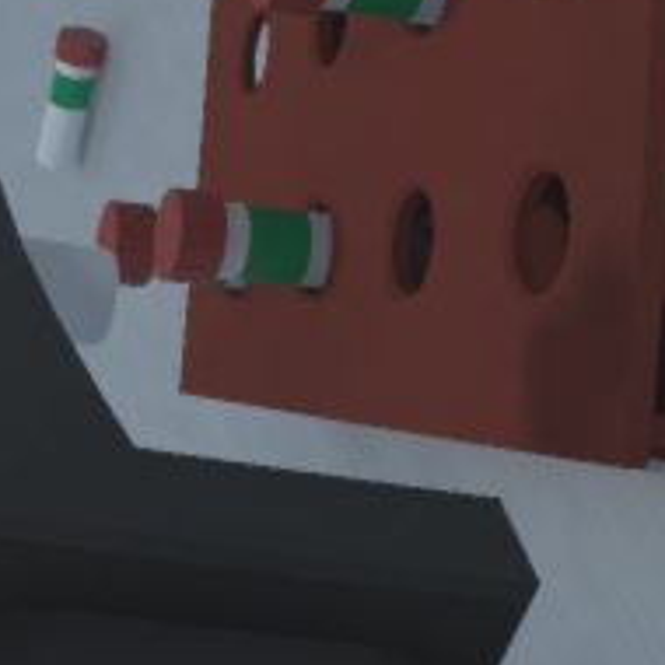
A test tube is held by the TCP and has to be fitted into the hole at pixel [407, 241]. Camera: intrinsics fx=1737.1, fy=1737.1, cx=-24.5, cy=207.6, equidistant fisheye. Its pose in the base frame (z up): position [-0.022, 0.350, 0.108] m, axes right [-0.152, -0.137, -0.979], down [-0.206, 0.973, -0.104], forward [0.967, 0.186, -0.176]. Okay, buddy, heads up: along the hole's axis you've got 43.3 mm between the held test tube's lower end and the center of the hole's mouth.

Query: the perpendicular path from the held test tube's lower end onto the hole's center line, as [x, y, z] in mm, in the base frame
[24.8, -4.8, 0.0]

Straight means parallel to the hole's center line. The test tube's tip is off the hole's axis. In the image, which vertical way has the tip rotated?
Down

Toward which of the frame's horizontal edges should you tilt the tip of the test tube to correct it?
Toward the top edge

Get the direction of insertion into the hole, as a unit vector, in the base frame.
[0.00, 0.00, -1.00]

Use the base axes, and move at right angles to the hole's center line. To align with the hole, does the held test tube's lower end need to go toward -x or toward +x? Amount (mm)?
+x, 24.8 mm

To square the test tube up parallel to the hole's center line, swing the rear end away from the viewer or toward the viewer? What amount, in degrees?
Toward, 2 deg

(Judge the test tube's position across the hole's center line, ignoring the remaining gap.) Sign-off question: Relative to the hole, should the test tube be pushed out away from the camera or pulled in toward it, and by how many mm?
Out away from the camera, 23.2 mm

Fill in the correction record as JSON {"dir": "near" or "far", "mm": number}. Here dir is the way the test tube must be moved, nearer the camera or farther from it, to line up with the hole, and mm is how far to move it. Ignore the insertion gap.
{"dir": "far", "mm": 23.2}

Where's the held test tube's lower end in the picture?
(105, 300)

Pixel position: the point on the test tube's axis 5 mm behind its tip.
(58, 292)

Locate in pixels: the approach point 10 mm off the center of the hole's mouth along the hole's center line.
(332, 233)

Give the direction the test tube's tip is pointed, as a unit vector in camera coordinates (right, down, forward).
[0.98, 0.17, 0.14]

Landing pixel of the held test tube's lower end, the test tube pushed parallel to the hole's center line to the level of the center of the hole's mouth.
(484, 334)

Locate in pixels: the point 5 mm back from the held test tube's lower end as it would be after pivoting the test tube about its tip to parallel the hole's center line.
(58, 295)
